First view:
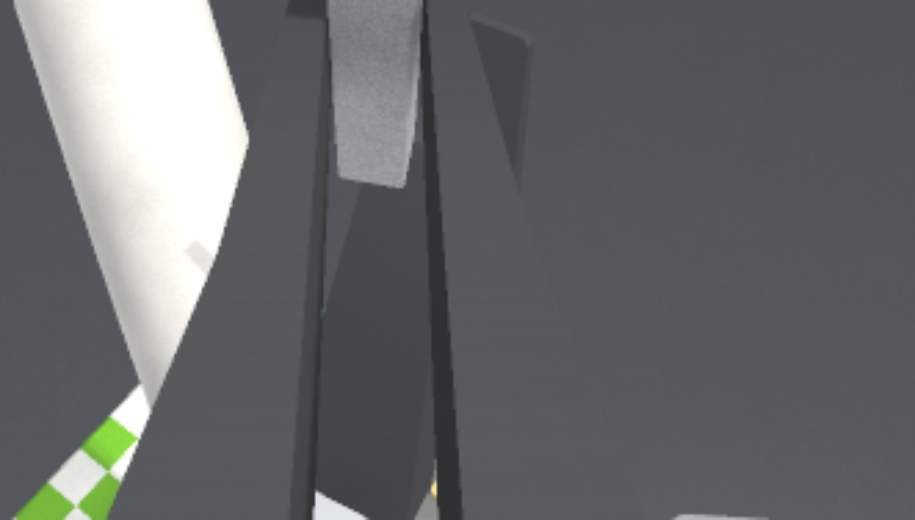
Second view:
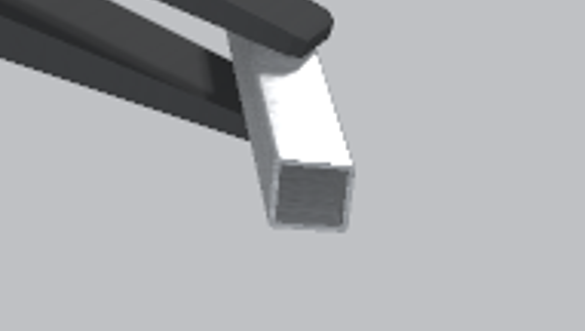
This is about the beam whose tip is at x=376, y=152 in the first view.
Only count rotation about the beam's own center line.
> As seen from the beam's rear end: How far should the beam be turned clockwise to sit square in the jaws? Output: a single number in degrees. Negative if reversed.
-11
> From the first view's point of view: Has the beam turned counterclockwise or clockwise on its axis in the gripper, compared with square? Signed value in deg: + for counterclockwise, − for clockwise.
-11
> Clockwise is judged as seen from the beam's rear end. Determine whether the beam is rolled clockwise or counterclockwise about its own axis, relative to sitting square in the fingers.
clockwise
